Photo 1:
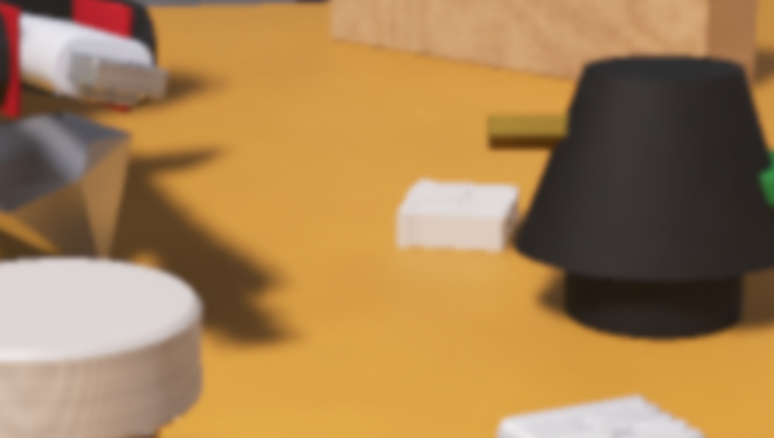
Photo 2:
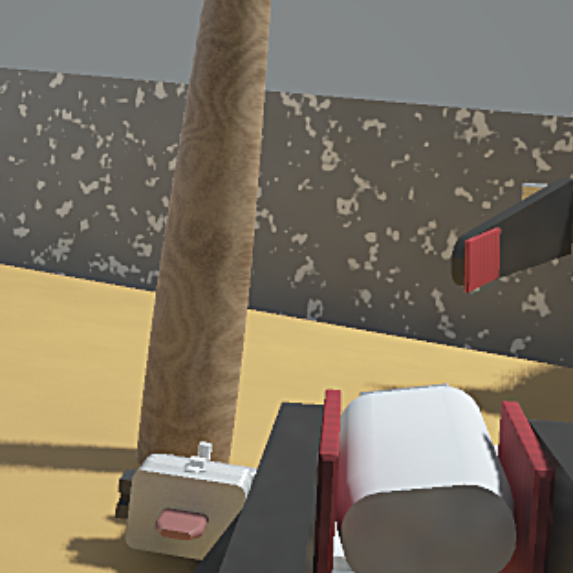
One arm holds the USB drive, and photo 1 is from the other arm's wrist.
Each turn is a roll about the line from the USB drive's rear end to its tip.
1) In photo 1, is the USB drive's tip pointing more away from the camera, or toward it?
Toward
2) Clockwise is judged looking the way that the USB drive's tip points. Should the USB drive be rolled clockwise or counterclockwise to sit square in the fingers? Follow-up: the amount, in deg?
Clockwise, 10 degrees
